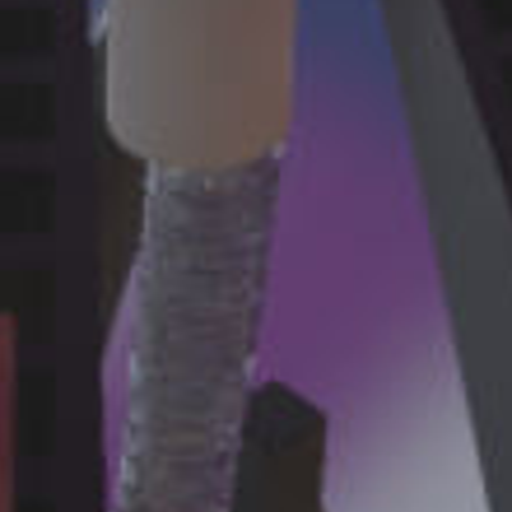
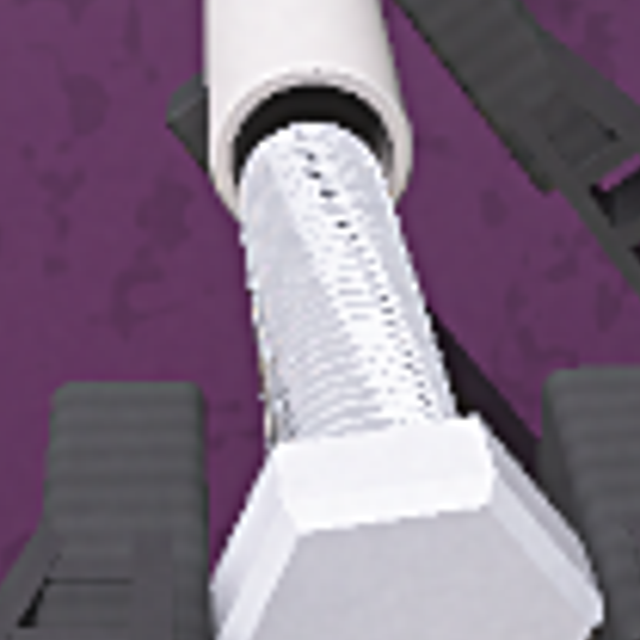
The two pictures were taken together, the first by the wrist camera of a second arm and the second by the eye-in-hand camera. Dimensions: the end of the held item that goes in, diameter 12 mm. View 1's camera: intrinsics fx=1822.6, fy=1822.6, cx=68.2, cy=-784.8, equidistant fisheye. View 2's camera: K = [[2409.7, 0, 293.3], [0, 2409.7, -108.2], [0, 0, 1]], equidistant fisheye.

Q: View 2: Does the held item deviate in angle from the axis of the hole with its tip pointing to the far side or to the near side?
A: Far side
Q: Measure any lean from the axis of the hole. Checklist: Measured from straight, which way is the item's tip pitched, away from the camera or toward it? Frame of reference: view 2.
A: The tip is pitched 4.9° away from the camera.
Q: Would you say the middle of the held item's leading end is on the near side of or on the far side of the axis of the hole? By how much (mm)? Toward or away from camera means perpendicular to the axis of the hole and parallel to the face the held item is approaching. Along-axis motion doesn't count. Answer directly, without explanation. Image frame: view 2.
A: Far side, 2.4 mm
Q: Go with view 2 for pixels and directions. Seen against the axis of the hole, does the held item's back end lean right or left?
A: Right
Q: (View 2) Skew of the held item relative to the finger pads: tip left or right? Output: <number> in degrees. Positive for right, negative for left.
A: -0.9
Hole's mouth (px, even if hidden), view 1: [199, 119]
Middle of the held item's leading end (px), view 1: [218, 136]
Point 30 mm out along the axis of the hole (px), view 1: [196, 354]
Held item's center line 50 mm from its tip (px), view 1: [176, 480]
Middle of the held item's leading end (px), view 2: [311, 190]
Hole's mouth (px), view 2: [312, 159]
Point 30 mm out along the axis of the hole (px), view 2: [335, 331]
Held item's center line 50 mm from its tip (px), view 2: [368, 457]
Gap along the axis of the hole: 0.6 mm
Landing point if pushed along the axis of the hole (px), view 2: [311, 187]
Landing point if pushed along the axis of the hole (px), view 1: [218, 131]
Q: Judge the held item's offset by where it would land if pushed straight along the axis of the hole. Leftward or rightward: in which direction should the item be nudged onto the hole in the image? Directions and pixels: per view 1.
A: Leftward
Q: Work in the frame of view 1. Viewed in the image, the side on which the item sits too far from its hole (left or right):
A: Right
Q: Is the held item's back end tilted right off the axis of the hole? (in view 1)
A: No
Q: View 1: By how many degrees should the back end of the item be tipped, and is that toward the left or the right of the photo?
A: 4.0°, toward the right.
